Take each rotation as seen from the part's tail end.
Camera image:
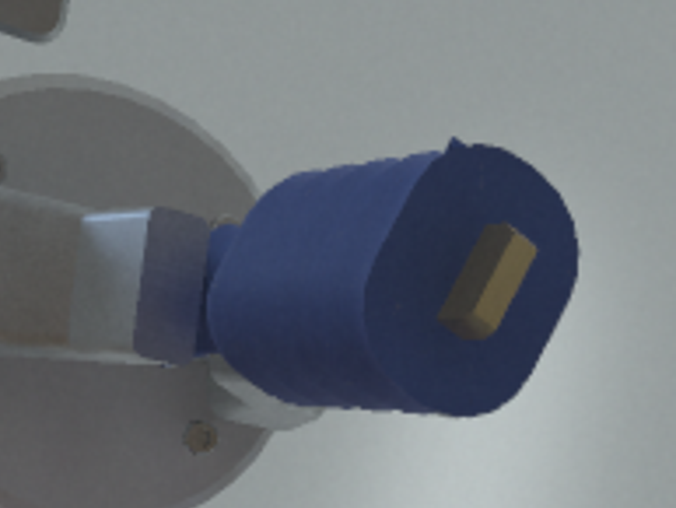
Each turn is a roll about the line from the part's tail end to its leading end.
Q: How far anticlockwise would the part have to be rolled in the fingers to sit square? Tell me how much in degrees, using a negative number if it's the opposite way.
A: -21
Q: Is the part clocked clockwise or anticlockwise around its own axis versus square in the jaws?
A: anticlockwise
